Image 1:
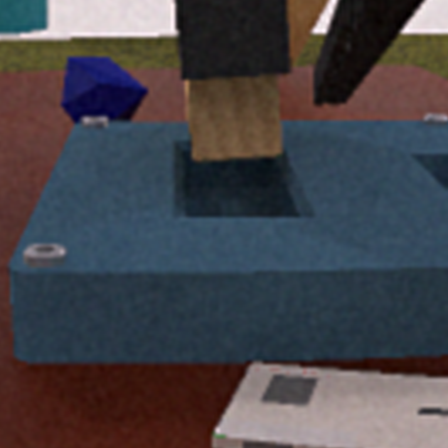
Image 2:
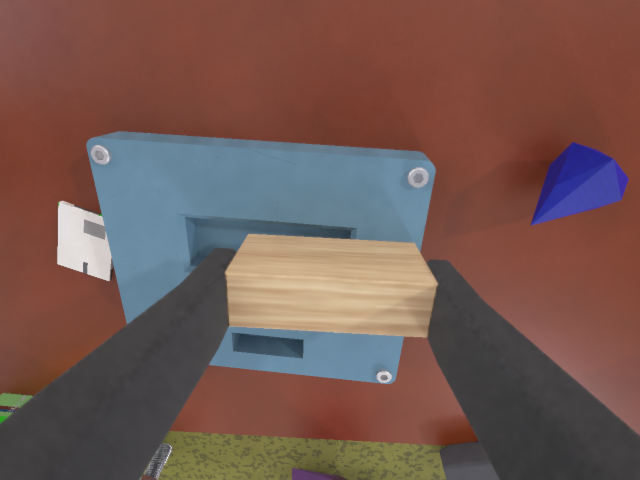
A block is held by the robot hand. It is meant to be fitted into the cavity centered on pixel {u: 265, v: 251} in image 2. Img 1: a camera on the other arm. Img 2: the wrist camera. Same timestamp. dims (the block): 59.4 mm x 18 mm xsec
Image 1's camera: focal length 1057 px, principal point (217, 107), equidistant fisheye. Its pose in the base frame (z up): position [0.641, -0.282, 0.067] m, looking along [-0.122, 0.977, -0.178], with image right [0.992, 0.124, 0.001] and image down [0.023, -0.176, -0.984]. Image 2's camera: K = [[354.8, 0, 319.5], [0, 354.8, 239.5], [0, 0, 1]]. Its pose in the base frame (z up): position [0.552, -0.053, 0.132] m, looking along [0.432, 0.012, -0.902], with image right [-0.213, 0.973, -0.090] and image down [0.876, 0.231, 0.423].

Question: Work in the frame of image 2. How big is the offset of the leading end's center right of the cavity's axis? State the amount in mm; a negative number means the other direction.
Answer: 23.7
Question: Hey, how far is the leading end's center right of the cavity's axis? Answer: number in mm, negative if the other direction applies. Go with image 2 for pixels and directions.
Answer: 23.7
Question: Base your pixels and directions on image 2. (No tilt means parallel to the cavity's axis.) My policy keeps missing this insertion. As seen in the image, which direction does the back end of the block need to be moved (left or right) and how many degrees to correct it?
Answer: Left, 2 degrees
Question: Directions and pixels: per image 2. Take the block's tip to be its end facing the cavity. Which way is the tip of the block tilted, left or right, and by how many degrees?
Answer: Left, 2 degrees
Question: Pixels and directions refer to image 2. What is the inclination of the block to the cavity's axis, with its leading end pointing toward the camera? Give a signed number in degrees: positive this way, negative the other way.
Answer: -4
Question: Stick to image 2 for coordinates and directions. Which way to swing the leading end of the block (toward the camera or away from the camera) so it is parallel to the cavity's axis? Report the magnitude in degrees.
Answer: 4° toward
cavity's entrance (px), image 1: (234, 172)
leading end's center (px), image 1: (229, 138)
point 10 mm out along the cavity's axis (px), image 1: (234, 125)
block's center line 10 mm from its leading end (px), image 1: (226, 95)
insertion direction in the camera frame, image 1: [0.00, 0.98, 0.18]
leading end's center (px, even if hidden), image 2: (329, 260)
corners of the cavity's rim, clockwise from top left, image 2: (182, 218), (351, 232), (346, 282), (188, 268)
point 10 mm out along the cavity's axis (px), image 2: (259, 264)
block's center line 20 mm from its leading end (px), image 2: (329, 287)
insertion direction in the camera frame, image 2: [0.09, -0.42, 0.90]
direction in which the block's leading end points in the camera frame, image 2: [0.03, -0.37, 0.93]
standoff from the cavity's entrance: 2.3 mm
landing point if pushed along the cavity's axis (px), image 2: (330, 257)
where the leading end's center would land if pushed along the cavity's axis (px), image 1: (229, 147)
